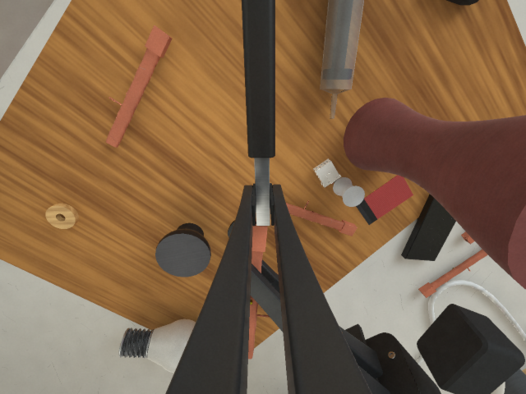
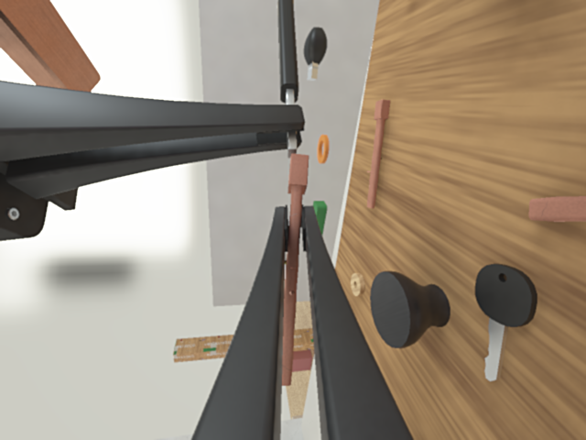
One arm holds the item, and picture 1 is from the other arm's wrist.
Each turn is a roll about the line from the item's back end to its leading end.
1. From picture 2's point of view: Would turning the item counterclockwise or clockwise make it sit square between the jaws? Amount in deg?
Counterclockwise, 4.9 degrees
